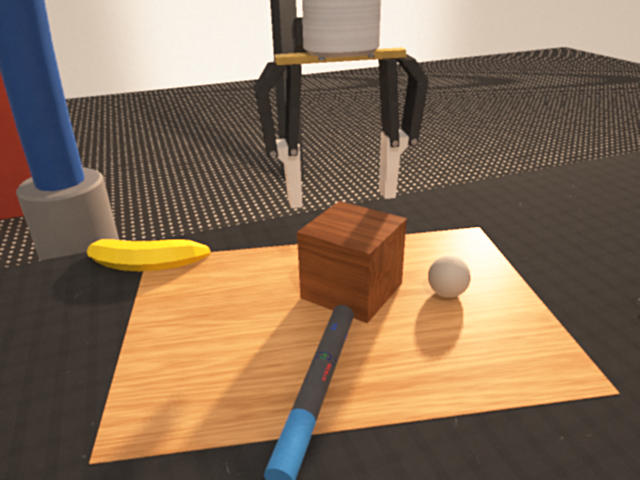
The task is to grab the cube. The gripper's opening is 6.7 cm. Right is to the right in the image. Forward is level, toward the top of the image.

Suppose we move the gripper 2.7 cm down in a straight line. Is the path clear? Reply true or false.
true
